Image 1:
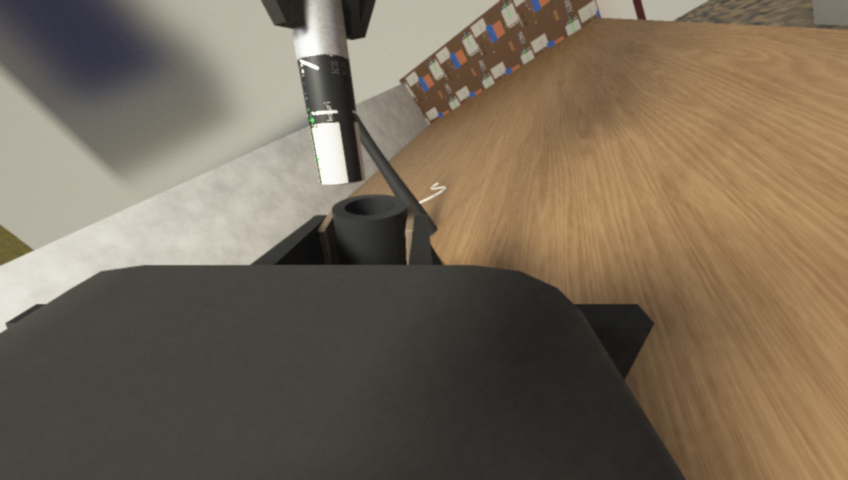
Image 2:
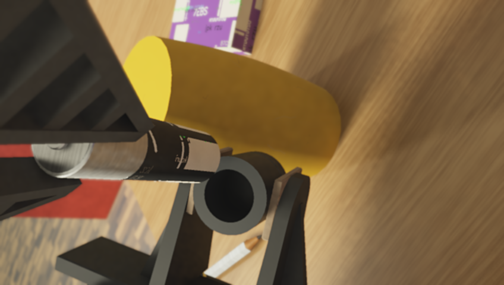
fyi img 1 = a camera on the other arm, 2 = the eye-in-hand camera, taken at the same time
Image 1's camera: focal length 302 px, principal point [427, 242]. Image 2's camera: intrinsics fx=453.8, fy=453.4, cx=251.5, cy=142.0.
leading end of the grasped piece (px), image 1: [343, 181]
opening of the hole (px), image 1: [370, 205]
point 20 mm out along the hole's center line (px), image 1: [363, 136]
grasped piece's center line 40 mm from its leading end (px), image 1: [320, 37]
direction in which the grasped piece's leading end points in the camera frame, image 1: [0.07, 0.94, 0.33]
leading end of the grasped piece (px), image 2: [197, 156]
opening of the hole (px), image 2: [228, 196]
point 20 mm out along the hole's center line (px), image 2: [196, 208]
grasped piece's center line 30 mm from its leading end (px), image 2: [130, 146]
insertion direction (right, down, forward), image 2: [0.34, -0.04, 0.94]
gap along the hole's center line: 5.0 mm
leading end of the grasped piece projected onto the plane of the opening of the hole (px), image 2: [205, 155]
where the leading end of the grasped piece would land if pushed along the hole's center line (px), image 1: [345, 196]
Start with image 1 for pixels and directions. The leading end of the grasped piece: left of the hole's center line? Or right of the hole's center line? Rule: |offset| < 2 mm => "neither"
left
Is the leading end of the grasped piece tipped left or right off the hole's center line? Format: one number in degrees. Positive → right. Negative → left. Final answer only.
2
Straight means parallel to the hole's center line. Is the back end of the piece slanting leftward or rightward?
It slants leftward.
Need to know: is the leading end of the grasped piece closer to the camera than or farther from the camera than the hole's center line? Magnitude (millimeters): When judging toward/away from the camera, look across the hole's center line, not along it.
farther, 11.2 mm
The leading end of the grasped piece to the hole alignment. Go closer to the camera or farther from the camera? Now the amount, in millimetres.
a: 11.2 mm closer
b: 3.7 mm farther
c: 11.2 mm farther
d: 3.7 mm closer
a
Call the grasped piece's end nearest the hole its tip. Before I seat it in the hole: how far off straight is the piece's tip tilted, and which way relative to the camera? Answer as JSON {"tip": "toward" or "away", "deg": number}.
{"tip": "toward", "deg": 8}
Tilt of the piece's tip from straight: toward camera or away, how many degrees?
Toward, 8°
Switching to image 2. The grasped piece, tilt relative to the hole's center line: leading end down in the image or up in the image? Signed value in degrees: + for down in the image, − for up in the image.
8
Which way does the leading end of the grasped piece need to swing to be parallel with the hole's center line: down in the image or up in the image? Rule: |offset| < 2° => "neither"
up
